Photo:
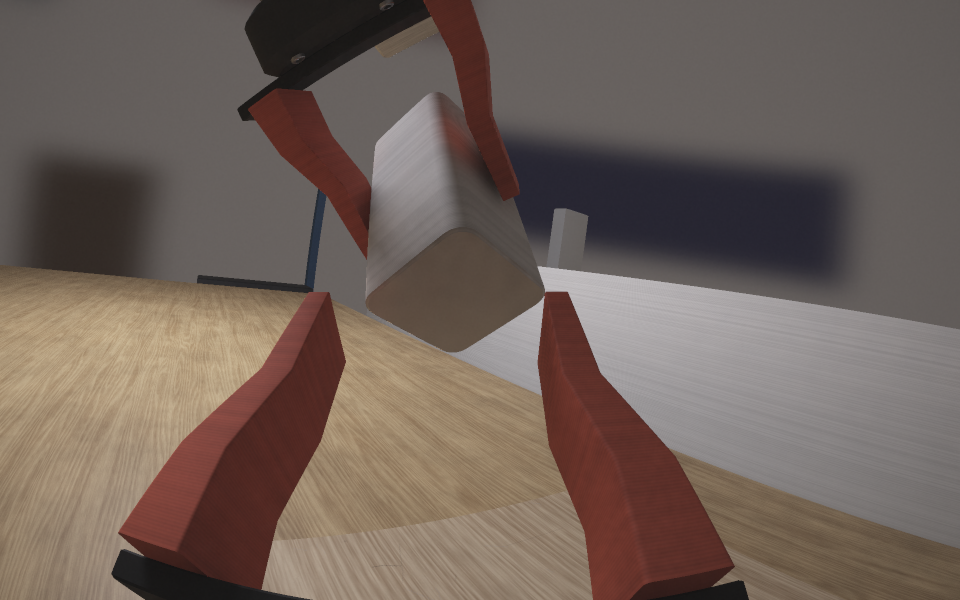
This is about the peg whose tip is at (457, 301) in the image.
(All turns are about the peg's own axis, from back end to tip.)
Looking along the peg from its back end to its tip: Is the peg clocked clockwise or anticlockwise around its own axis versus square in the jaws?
Clockwise

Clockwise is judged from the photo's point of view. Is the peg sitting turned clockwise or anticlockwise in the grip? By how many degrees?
16° anticlockwise

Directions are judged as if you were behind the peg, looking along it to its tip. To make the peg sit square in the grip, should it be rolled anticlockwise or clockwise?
Anticlockwise
